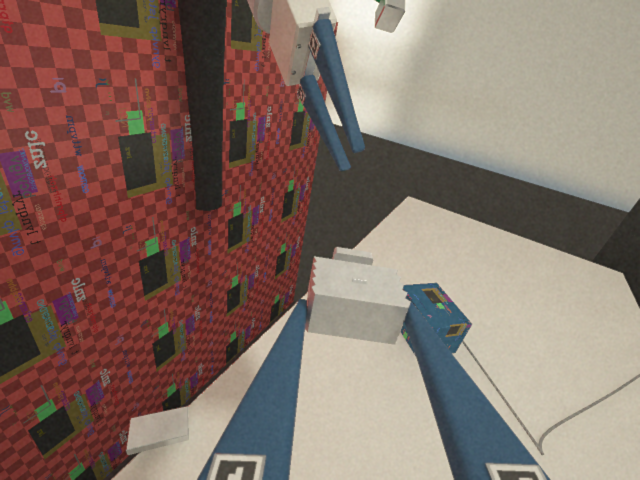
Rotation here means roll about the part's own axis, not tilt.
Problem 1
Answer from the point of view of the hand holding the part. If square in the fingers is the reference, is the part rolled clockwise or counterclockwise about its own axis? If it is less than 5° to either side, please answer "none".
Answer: clockwise
